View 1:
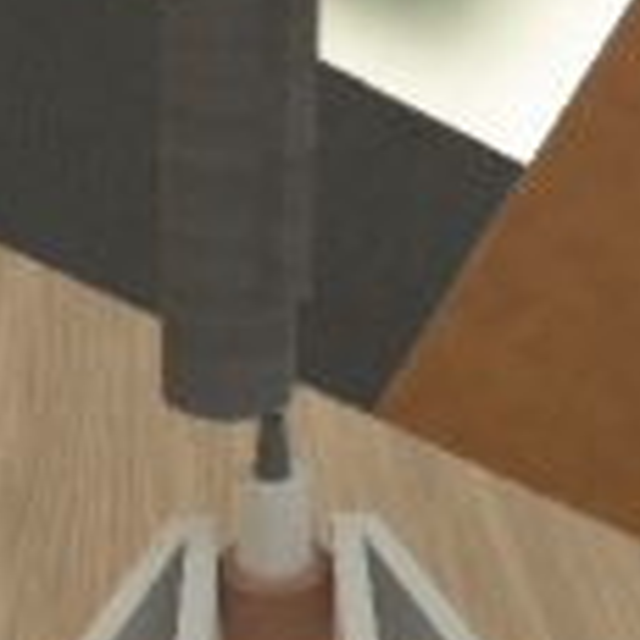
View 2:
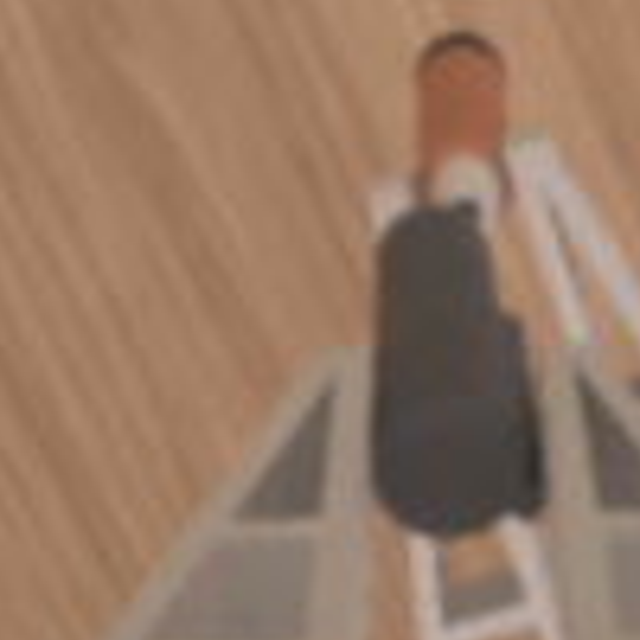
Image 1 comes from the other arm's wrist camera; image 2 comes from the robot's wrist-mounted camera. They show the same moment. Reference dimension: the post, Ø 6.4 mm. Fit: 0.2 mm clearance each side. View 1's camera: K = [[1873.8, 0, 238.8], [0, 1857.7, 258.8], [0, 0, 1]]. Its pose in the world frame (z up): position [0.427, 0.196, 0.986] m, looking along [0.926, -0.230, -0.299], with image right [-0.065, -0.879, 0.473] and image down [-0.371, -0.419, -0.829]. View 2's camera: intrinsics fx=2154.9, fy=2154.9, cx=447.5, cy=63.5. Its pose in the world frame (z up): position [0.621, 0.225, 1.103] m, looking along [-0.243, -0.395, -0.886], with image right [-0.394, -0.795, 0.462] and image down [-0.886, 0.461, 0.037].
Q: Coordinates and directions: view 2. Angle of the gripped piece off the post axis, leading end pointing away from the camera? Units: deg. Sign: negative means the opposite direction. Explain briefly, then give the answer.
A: Leading end at [432, 259]
30 mm back along its center line: [441, 372]
If it were straight, that would be at [432, 397]
The difference has a component of 25.2 px towards the camera
At about 12.27 px/mm, that's 25.2 / 12.27 = 2.1 mm
Its tail end leans asin(2.1 / 30) = 4° that way, so its leading end points away from the camera
Final answer: 4
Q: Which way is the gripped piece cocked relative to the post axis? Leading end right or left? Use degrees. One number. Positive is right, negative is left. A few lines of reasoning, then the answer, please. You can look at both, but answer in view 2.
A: Leading end at [432, 259]
30 mm back along its center line: [441, 372]
If it were straight, that would be at [432, 397]
The difference has a component of 9.1 px right
At about 13.24 px/mm, that's 9.1 / 13.24 = 0.7 mm
Its tail end leans asin(0.7 / 30) = 1° that way, so its leading end points left
Final answer: -1
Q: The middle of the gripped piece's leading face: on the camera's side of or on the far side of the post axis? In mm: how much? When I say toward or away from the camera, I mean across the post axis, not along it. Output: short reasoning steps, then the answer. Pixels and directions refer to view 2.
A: View 2: leading end at [432, 259], post at [467, 233]
View 1: leading end at [227, 396], post at [271, 416]
Let g be the gap along the axis, d the offset away from view 2's camera, and s the offset to the right in view 2
s ≈ -3.1 mm
In view 2 it looks 2.2 mm out along the axis: 0.34 g + 0.94 d + 0.02 s = 2.2
In view 1 it looks 1.6 mm out along the axis: 0.89 g - 0.43 d - 0.14 s = 1.6
Solving: g = 2.1 mm, d = 1.6 mm
Final answer: far side, 1.6 mm
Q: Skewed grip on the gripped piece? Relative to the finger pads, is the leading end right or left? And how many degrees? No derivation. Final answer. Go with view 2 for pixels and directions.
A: left, 1°
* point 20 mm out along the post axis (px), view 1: [266, 181]
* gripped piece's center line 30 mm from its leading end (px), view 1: [233, 23]
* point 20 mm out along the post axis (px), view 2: [470, 316]
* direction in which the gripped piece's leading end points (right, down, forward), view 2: [-0.03, -0.19, 0.98]
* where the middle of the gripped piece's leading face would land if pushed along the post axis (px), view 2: [432, 251]
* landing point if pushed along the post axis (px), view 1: [228, 420]
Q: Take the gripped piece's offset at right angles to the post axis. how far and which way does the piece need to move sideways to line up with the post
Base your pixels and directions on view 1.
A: 3.5 mm right
